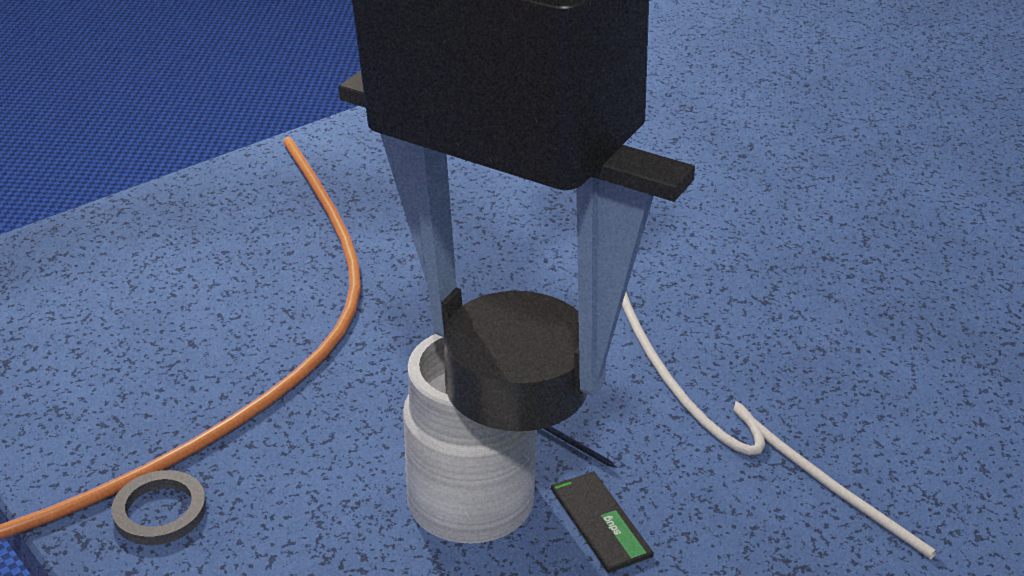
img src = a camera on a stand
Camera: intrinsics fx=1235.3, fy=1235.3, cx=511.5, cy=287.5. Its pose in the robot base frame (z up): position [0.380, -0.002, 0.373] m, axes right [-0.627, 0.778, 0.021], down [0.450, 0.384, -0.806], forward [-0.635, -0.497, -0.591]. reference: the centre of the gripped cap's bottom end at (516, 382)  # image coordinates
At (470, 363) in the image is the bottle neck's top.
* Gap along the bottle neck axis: 0 mm
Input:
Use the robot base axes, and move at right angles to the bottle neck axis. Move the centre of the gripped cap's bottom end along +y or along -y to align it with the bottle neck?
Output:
-y
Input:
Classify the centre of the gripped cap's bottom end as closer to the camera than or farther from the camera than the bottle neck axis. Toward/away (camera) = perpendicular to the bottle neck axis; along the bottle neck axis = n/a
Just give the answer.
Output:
Closer
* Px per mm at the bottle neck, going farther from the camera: 1.7
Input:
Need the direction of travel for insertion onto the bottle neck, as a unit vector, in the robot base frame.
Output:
[0.00, 0.00, -1.00]
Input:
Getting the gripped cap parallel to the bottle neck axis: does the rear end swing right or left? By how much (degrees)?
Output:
0.0°
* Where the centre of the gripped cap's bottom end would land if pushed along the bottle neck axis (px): (516, 383)
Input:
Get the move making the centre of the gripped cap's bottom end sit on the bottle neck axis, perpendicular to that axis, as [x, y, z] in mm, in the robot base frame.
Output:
[2.6, -20.4, 0.0]
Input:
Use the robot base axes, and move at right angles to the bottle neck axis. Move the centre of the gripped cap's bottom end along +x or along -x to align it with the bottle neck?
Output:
+x
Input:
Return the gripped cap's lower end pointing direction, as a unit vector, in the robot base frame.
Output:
[0.00, 0.00, -1.00]
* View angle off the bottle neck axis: 50.2°
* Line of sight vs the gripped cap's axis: 49.4°
